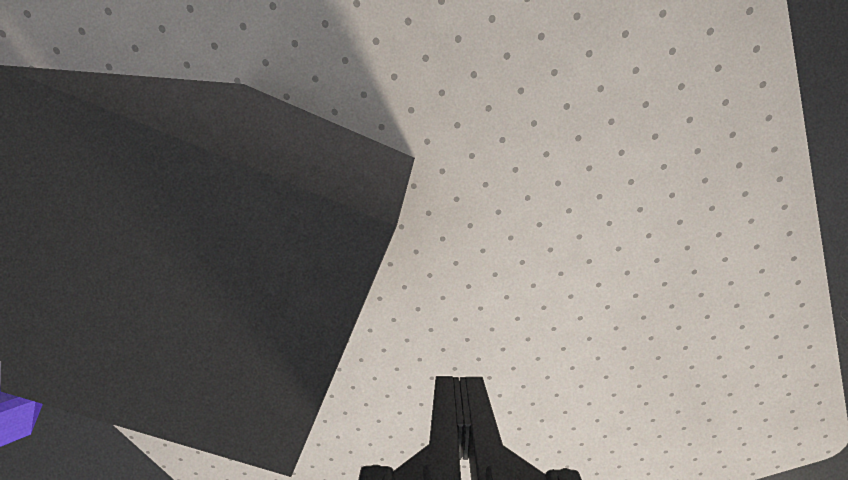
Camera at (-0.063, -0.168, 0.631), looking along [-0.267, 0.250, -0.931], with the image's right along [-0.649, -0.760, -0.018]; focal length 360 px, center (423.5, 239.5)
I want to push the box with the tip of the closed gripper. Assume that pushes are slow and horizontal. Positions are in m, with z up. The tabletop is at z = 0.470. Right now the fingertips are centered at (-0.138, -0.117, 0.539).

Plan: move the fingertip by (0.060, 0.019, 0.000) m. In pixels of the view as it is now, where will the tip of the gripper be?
(282, 302)

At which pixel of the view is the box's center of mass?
(263, 243)

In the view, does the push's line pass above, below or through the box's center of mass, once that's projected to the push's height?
Through it

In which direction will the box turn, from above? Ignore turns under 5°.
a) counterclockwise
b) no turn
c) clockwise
b
